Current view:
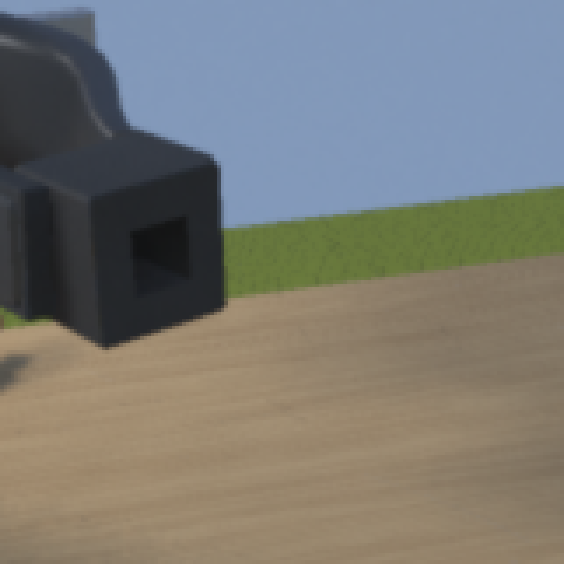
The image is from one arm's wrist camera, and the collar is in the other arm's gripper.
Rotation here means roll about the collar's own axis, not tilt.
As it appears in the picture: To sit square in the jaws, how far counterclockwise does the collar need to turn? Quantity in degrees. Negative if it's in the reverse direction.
-4.6
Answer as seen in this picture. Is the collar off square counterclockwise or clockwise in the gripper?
Counterclockwise
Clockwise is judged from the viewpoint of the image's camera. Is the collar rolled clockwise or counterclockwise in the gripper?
Counterclockwise
